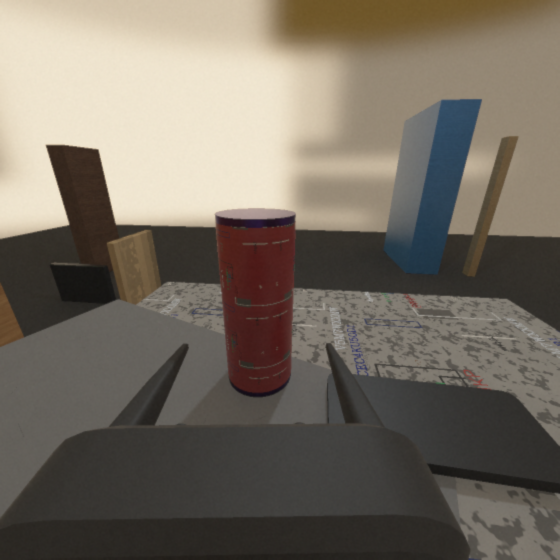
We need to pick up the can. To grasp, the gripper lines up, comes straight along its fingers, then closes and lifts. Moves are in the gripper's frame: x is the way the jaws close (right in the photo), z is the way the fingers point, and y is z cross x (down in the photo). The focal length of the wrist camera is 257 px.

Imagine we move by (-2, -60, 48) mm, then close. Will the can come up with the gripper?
Yes.
